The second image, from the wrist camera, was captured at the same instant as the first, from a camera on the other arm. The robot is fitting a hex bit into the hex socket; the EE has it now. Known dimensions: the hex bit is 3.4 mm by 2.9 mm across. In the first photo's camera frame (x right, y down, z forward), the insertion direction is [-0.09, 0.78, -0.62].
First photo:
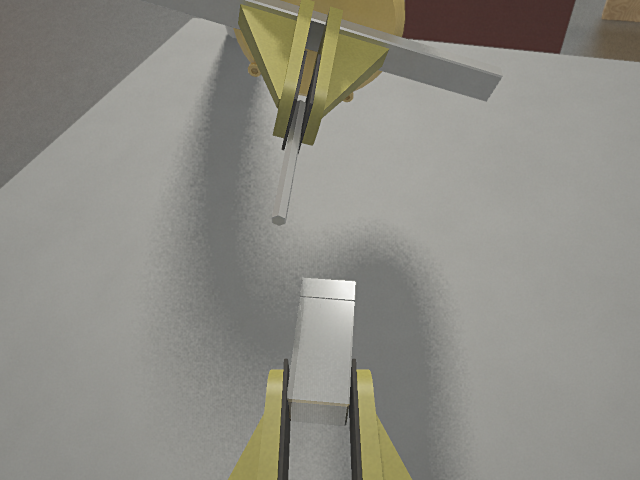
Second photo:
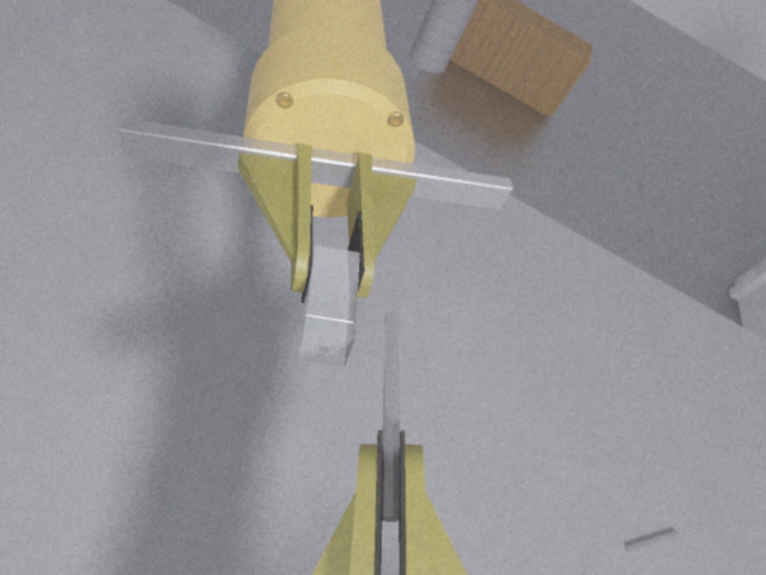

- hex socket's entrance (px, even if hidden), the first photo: [328, 294]
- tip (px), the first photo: [278, 221]
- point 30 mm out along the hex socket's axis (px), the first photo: [336, 205]
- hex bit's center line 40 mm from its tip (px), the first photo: [299, 110]
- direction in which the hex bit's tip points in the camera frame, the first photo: [-0.08, 0.77, -0.64]
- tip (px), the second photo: [391, 314]
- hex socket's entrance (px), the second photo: [325, 350]
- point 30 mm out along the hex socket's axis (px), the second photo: [313, 469]
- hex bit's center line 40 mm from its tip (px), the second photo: [390, 502]
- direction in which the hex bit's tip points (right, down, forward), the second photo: [0.01, -0.79, 0.61]
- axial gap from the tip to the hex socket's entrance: 0.28 cm
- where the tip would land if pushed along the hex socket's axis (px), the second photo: [391, 304]
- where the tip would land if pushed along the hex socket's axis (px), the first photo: [276, 231]
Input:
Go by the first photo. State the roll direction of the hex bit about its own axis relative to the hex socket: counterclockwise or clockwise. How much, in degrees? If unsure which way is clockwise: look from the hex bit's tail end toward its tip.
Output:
Unclear from this view: somewhere between 11 degrees clockwise and 19 degrees counterclockwise. A closer look or another angle would help.
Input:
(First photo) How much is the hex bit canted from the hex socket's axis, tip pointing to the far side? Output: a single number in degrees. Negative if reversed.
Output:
-1
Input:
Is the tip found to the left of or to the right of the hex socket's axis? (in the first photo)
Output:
left
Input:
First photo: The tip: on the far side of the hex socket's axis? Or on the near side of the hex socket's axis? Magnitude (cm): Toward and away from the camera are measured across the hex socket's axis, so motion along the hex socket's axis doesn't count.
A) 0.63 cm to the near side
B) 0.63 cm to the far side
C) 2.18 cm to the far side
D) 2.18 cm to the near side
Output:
D
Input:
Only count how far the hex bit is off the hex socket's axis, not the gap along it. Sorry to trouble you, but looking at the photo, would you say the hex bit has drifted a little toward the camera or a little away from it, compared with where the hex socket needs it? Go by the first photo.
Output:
toward
